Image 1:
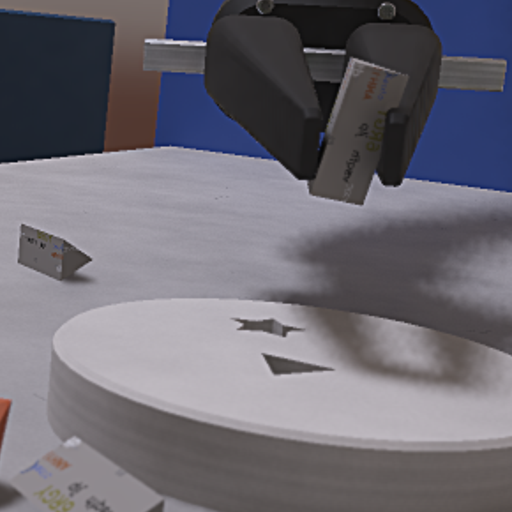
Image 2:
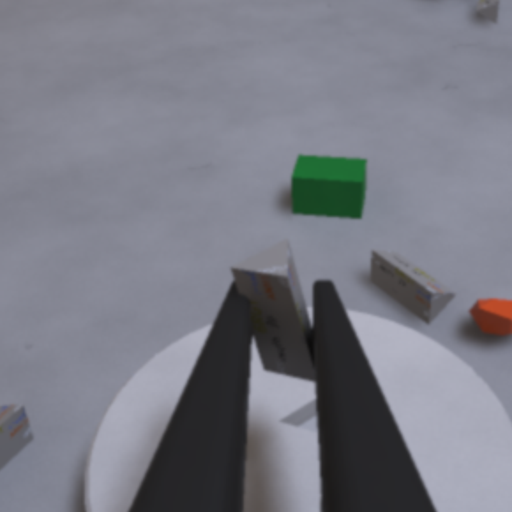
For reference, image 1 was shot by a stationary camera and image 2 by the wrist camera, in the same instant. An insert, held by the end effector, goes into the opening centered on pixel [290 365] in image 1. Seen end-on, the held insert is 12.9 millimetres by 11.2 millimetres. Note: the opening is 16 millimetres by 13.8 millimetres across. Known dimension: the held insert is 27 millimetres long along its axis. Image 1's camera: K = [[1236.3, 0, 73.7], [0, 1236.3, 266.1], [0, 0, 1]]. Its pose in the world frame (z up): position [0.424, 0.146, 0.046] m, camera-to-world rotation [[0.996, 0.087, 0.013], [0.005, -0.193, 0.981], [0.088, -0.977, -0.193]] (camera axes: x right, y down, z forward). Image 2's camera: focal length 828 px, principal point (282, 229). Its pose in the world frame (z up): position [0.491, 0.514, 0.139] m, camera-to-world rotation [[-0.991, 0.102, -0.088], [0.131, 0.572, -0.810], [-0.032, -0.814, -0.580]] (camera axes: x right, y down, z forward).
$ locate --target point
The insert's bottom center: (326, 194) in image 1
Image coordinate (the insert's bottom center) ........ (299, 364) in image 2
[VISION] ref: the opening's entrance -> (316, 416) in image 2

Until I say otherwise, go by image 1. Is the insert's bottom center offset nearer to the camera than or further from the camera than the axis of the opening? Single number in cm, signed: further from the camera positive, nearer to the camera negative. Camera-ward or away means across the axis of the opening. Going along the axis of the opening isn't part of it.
1.5
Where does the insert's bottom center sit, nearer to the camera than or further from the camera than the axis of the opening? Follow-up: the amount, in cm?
1.5 cm further
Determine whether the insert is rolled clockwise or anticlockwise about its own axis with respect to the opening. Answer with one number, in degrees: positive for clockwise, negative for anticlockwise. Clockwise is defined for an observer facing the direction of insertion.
7
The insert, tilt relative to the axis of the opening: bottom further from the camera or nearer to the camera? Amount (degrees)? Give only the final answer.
2 degrees further
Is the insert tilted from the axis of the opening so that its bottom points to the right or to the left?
Left
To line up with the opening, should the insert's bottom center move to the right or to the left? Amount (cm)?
0.3 cm left
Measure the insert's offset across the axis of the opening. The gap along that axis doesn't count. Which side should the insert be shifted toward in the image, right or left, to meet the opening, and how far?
Left, 3 mm
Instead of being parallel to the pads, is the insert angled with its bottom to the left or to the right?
Left
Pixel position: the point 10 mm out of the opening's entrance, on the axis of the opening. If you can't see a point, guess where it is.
(297, 315)
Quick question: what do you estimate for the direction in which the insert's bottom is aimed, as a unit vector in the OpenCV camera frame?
[-0.27, 0.92, 0.27]
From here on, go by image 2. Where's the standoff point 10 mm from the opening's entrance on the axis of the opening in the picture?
(315, 387)
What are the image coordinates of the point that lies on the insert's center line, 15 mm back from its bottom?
(282, 308)
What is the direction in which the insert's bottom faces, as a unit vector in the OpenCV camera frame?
[0.23, 0.82, 0.52]
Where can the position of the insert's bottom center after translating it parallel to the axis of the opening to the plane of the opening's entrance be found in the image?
(301, 465)
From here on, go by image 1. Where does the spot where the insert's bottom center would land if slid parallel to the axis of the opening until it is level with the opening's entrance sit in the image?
(306, 349)
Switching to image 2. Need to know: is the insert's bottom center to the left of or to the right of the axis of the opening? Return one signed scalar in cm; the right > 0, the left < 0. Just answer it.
-0.4
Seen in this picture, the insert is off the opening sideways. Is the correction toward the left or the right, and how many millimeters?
Toward the right, 4 mm
